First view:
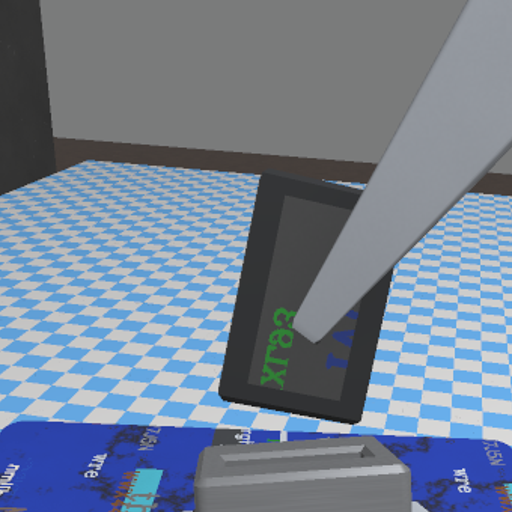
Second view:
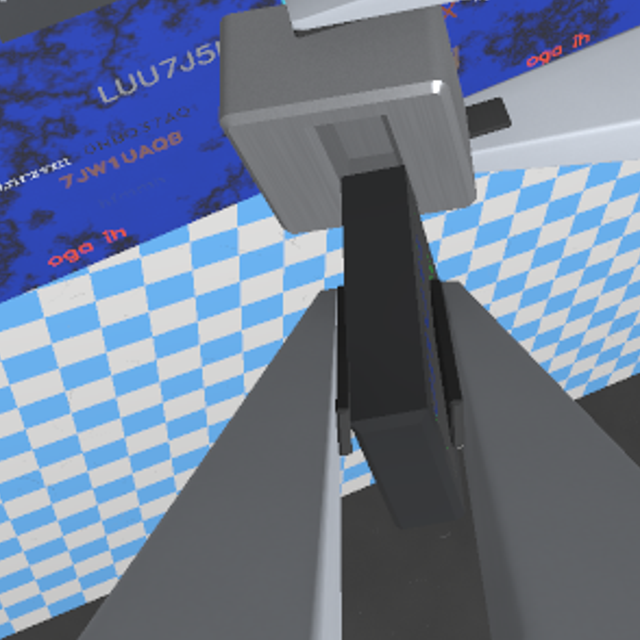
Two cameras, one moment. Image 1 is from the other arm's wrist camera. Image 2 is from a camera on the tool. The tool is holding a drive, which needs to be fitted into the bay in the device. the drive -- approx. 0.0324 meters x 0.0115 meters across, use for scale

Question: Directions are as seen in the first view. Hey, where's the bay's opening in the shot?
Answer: (295, 455)

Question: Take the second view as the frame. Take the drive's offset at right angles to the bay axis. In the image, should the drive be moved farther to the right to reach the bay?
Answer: No

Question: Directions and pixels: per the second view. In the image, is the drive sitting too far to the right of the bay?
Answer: Yes

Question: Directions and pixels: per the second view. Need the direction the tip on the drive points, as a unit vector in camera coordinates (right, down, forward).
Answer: [-0.08, -0.67, 0.74]

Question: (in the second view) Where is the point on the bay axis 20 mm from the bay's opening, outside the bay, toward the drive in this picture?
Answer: (372, 265)

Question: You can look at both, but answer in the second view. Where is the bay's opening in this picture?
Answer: (365, 169)

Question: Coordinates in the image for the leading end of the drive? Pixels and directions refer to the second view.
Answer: (391, 224)

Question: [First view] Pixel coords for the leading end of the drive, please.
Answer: (287, 409)

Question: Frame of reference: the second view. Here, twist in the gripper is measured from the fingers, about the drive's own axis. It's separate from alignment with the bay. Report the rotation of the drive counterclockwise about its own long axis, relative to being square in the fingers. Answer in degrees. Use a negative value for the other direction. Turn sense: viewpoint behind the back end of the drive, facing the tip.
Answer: +10

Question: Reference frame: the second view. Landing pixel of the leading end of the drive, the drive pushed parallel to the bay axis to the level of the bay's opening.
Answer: (387, 170)

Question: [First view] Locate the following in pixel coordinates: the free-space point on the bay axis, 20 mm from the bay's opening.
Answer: (291, 371)

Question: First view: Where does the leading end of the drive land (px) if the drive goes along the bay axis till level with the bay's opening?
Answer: (289, 459)

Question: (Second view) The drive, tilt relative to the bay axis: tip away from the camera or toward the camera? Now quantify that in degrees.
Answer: Away, 14°

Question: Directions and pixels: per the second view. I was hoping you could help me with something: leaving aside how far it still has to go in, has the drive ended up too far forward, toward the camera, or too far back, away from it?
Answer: back

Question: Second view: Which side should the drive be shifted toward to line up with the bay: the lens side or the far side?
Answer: the lens side

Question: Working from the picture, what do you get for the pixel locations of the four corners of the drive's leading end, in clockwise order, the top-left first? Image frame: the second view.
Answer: (349, 175), (398, 165), (430, 269), (385, 277)

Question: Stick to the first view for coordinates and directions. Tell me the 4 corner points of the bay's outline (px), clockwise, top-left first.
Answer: (225, 455), (360, 446), (369, 455), (224, 465)

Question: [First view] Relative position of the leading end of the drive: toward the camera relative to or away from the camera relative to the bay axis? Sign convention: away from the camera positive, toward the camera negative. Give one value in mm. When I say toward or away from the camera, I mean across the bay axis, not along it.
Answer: -4

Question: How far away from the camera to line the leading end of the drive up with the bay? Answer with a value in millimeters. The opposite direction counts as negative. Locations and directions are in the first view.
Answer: +4
